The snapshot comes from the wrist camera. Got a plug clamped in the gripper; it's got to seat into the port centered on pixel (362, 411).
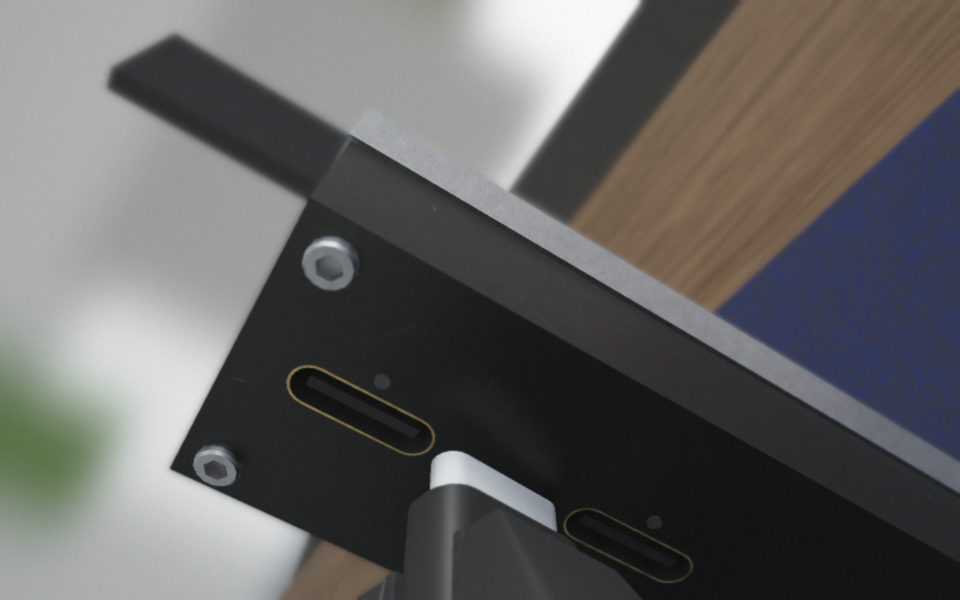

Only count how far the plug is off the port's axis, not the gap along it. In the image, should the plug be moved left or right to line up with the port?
Left

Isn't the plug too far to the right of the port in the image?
Yes

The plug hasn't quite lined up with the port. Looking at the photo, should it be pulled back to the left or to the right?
It should be pulled back to the left.

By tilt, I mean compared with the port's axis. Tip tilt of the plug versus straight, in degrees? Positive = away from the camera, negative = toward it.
-10.5°

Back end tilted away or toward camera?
away

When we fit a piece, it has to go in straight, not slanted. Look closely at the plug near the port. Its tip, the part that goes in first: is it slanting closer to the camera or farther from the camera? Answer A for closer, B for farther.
A

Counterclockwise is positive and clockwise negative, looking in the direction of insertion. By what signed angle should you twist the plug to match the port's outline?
+11.7°

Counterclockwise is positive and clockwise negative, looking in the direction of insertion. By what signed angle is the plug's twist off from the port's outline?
-11.7°

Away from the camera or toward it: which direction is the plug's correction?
Toward the camera.

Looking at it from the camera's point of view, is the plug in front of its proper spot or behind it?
behind

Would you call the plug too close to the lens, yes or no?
No

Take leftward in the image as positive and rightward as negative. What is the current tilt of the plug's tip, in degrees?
5.7°

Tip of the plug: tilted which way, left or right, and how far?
5.7° to the left
